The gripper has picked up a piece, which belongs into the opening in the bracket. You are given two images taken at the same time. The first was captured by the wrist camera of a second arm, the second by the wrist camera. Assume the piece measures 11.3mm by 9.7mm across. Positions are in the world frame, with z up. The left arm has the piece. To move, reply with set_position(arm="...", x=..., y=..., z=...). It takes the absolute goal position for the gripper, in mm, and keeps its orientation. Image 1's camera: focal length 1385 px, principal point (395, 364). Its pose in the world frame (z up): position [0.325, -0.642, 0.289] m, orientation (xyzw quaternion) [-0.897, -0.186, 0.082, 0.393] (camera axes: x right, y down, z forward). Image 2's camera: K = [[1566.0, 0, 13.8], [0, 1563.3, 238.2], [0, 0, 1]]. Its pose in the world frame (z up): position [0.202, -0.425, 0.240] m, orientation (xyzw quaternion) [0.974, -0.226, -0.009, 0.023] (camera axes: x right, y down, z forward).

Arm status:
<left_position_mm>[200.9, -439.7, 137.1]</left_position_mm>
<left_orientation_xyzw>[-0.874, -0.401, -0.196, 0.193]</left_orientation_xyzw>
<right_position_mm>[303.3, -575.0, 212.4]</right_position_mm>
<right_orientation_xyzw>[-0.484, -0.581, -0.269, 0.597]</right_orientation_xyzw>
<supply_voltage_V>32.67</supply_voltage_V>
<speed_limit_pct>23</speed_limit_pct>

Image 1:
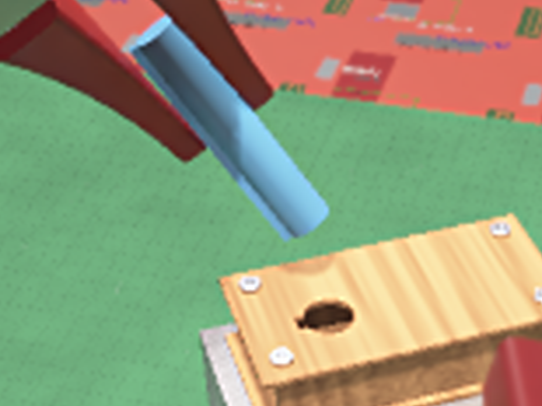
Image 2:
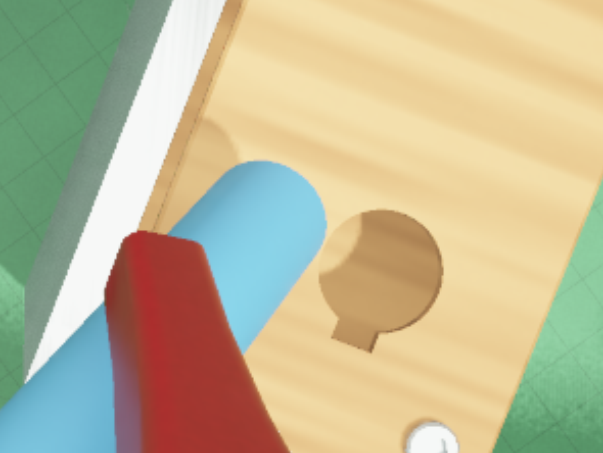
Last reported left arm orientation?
[-0.874, -0.401, -0.196, 0.193]
